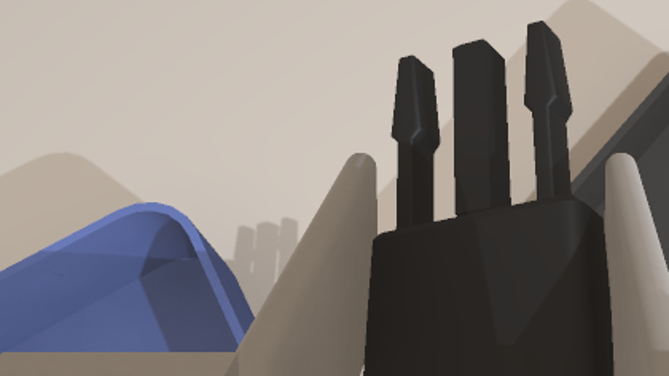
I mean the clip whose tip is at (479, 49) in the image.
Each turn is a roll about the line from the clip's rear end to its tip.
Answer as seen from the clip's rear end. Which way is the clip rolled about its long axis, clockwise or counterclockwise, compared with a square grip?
Counterclockwise
